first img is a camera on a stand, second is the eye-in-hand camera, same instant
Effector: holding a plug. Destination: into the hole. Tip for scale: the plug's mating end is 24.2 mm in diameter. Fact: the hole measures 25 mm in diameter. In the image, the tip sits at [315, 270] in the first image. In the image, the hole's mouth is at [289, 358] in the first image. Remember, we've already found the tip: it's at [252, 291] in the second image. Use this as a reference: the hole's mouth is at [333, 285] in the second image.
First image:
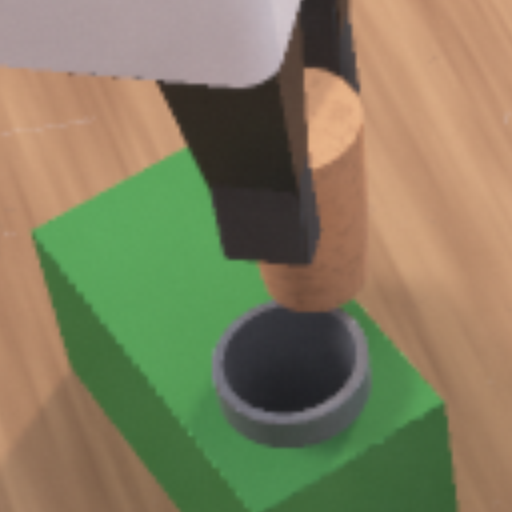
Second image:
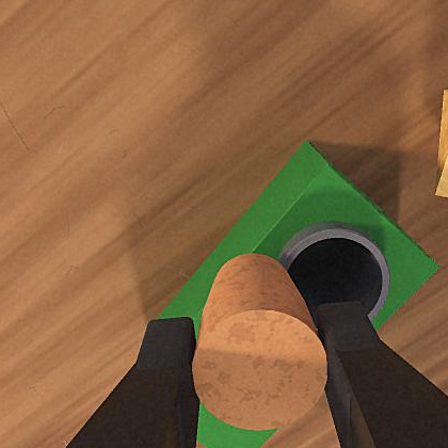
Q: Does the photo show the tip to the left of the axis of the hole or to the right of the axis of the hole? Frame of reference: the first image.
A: right
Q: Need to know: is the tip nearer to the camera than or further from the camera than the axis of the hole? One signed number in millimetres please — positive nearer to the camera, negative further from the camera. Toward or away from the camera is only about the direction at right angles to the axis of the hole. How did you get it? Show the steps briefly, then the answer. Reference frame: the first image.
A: The first image: tip at [315, 270], hole at [289, 358]
The second image: tip at [252, 291], hole at [333, 285]
Let g be the gap along the axis, d the offset away from the first image's camera, and s the offset to the right in the first image
s ≈ 7.7 mm
In the first image it looks 15.3 mm out along the axis: 0.6 g + 0.8 d - 0.01 s = 15.3
In the second image it looks -19.1 mm across the axis (right is positive): -1.0 d + 0.01 s = -19.1
Solving: g = 0.1 mm, d = 19.2 mm
So: -19.2
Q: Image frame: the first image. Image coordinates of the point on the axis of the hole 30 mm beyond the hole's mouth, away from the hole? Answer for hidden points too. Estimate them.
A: [270, 257]
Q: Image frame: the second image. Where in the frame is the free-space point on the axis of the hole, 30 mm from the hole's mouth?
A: [355, 334]
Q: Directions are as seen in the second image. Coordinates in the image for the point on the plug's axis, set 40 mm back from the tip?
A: [259, 364]
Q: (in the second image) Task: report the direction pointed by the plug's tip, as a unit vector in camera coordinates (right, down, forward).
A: [-0.04, -0.44, 0.90]
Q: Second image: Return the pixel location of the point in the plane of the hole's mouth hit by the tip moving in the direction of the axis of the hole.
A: [252, 291]
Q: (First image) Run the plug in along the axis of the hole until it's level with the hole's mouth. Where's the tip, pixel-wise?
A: [316, 271]
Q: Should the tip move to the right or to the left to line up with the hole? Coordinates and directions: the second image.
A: right
